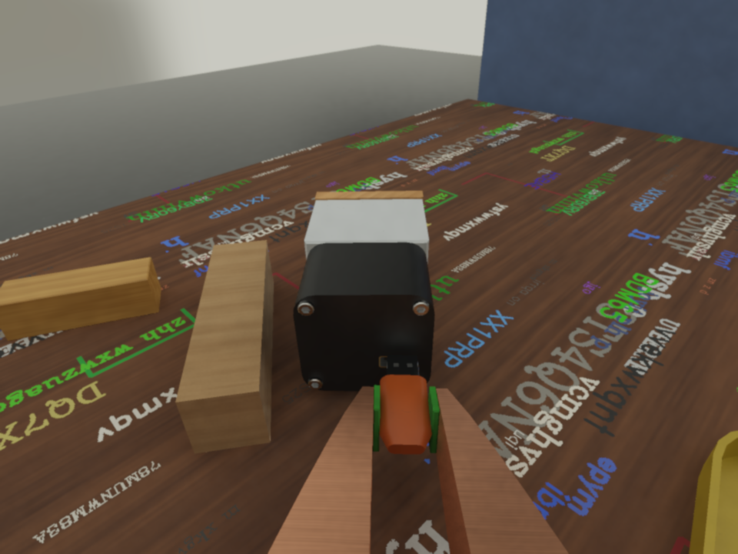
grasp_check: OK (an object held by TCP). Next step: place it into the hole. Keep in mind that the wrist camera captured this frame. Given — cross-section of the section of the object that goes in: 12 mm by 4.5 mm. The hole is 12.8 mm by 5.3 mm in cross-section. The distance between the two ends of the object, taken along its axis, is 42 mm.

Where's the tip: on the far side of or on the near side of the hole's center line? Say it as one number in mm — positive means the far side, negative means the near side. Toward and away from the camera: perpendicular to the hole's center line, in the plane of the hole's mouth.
-4.6
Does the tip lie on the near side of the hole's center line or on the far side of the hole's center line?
near side
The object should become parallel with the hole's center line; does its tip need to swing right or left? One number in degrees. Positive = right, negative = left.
0
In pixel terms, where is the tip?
(402, 359)
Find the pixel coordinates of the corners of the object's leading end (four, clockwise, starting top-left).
(387, 354), (417, 355), (416, 363), (386, 362)
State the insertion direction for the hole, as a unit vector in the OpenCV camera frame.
[0.03, -0.55, 0.83]
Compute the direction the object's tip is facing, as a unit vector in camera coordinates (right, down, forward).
[0.03, -0.55, 0.83]
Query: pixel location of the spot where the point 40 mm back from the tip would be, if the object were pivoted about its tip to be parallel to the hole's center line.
(406, 445)
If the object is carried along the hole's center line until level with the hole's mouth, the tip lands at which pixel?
(401, 353)
